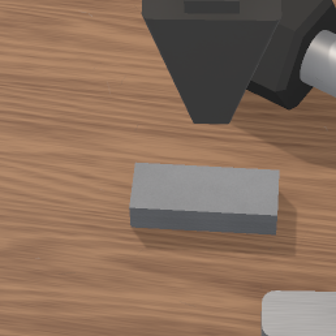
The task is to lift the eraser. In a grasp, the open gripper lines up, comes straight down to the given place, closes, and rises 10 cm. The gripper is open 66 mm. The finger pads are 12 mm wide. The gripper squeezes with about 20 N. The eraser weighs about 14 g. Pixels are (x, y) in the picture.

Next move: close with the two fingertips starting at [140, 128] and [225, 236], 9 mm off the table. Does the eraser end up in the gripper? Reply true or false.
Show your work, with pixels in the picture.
Way in: clear.
The fingers overlap it by 4 mm from their tips.
Width at the pads: 34 mm
Once gripped, the pads press on it about 5° from head-on.
Weight: about 14 g
Center of mass: [205, 198], 6 mm horizontally from the middle of where it's gripped
The pads can hold that.
Answer: true
